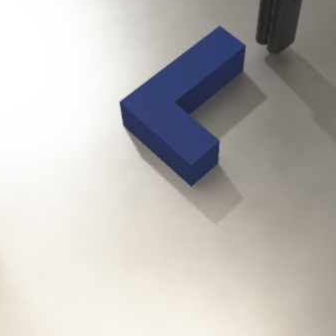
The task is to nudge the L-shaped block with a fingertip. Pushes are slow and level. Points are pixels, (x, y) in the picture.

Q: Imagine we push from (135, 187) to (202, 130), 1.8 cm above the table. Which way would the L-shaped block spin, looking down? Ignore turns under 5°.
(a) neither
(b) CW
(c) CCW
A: c
